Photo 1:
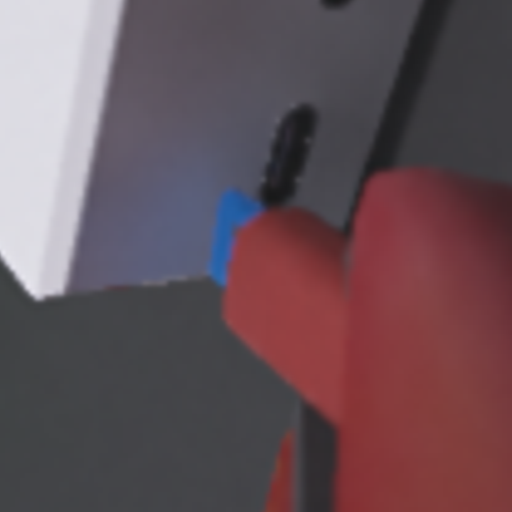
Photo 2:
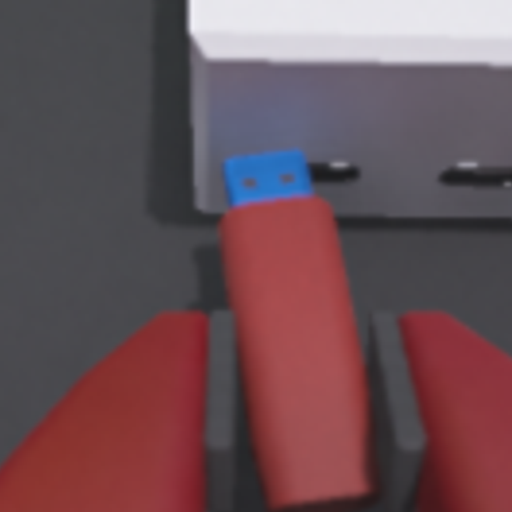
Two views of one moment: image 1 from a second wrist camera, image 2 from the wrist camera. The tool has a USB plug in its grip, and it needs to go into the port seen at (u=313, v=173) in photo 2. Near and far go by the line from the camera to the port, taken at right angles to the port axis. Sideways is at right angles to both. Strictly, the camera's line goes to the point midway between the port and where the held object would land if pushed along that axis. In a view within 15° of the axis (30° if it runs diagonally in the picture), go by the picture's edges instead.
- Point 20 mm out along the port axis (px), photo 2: (317, 352)
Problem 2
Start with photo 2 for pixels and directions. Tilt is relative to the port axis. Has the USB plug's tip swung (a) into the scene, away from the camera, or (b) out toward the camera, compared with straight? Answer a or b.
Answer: a
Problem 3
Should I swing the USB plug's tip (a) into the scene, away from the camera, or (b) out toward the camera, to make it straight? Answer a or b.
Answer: b
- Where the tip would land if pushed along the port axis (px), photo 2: (263, 141)
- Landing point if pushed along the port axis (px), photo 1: (212, 221)
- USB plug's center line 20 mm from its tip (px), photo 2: (295, 344)
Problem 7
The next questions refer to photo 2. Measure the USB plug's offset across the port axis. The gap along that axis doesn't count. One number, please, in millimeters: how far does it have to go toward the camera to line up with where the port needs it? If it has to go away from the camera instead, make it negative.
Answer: -7 mm
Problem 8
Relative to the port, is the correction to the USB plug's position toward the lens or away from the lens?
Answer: Away from the lens
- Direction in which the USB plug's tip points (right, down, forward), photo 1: [-0.54, -0.49, 0.69]
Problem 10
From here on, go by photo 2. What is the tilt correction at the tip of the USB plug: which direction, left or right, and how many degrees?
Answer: Right, 8°
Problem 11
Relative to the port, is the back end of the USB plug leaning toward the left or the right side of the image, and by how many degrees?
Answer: Toward the right side, 8 degrees
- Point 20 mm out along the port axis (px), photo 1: (435, 289)
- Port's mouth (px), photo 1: (287, 158)
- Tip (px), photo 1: (225, 233)
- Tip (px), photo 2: (263, 159)
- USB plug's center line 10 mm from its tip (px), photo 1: (290, 286)
